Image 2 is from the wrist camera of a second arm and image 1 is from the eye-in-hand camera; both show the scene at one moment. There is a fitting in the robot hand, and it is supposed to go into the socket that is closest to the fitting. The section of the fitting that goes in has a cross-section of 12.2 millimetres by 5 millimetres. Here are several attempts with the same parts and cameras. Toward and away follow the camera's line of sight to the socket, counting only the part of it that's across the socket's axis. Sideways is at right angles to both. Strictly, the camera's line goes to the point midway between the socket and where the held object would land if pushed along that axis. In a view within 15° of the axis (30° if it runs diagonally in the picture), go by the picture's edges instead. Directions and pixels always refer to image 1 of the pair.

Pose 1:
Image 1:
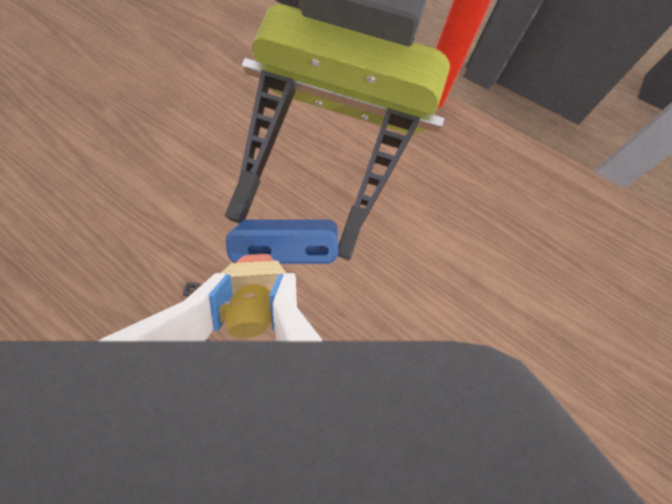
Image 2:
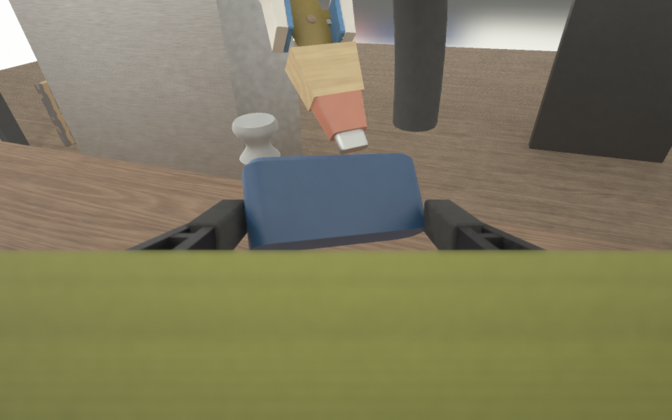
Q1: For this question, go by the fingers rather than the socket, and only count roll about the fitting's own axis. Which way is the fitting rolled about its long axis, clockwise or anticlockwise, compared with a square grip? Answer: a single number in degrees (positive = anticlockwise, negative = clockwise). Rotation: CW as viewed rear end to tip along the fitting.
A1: 0
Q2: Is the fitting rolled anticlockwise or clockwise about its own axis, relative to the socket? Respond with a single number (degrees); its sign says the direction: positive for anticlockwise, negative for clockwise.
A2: 0
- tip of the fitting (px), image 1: [257, 258]

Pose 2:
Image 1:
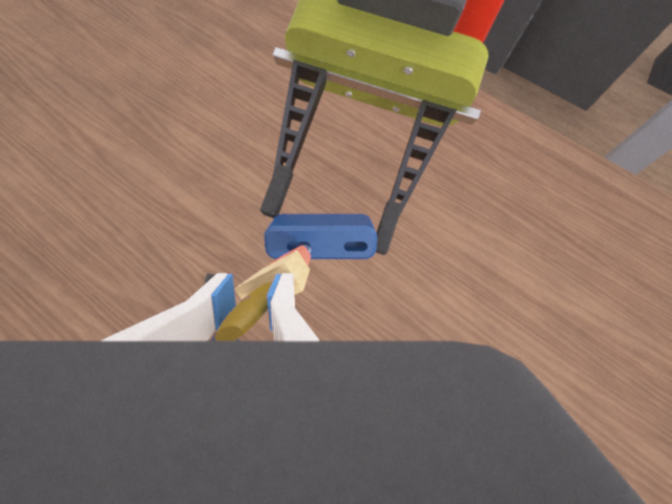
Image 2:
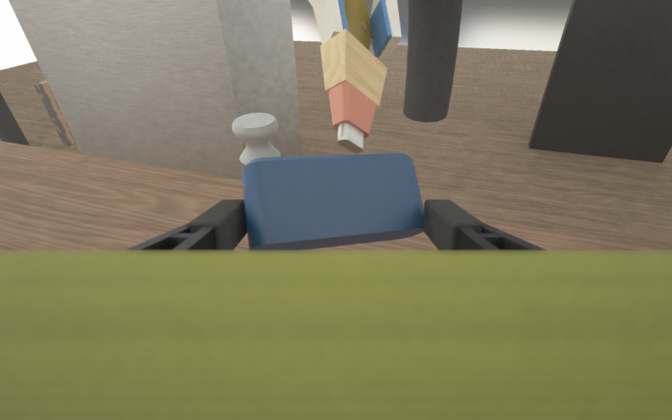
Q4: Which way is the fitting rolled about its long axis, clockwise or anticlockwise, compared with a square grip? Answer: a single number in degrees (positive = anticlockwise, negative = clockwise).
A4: 32
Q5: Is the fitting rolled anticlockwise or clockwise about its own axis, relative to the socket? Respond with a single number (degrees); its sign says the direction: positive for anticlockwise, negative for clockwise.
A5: 31
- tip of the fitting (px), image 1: [300, 252]

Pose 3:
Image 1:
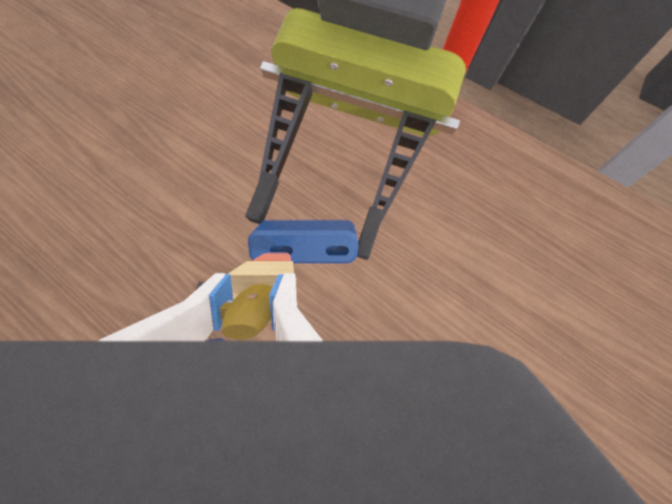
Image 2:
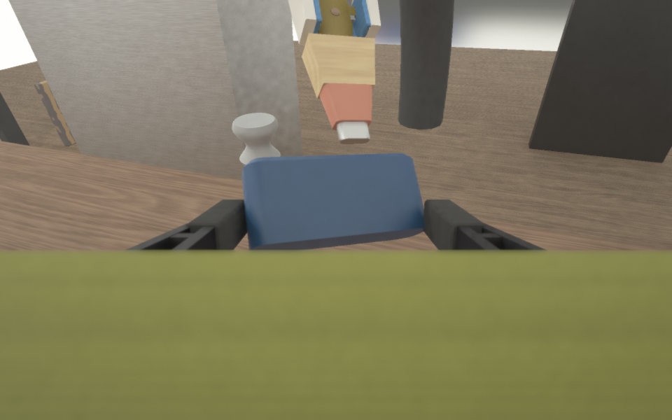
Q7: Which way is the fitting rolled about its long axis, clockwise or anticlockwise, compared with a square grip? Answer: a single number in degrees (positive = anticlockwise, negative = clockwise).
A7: 0
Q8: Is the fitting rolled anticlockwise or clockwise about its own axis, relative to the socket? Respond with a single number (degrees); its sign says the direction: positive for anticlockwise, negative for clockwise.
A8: 0
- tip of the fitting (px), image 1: [278, 256]

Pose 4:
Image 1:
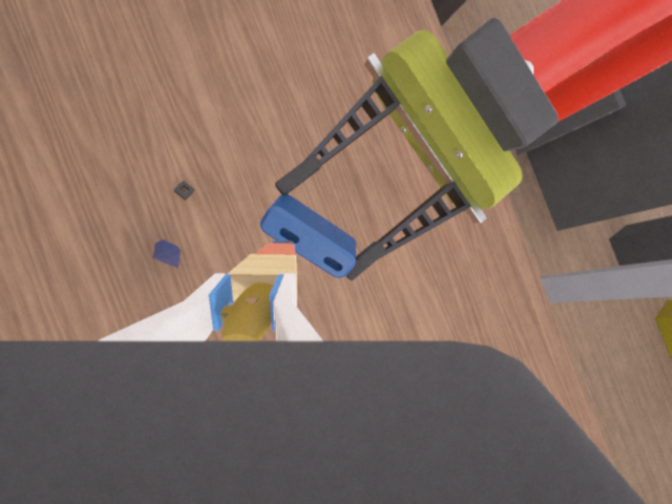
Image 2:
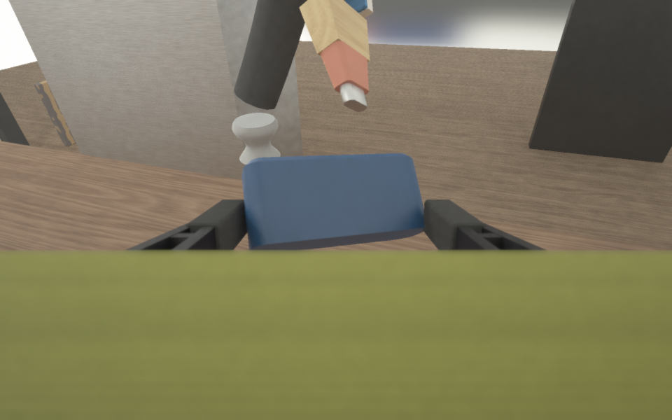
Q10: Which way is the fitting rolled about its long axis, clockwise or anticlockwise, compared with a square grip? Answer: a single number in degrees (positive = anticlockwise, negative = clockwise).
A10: 0
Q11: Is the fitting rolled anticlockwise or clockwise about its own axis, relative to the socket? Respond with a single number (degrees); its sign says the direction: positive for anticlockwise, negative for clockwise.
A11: 35
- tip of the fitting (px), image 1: [283, 244]

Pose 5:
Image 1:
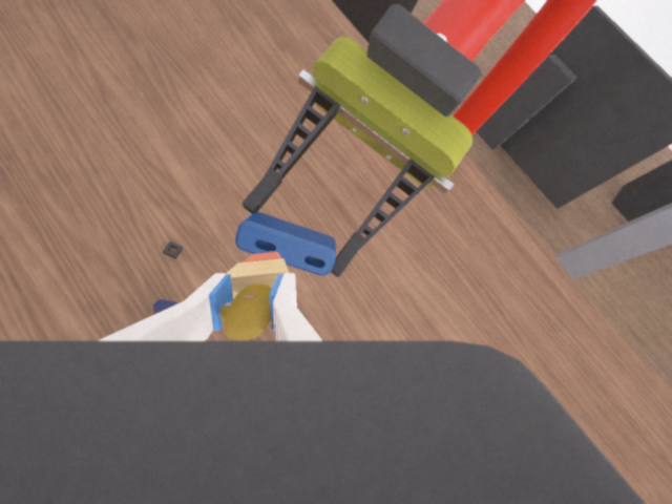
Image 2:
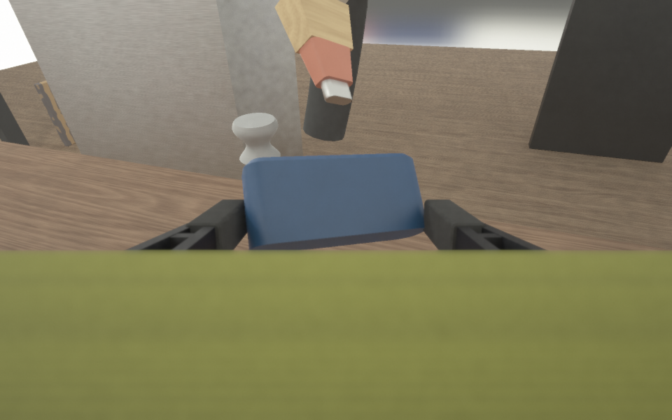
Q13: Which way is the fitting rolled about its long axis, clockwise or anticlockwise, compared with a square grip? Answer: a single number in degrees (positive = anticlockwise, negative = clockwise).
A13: 4
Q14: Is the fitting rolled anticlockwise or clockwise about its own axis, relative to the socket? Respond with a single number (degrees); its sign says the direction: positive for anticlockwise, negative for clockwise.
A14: 23
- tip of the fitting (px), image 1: [267, 255]
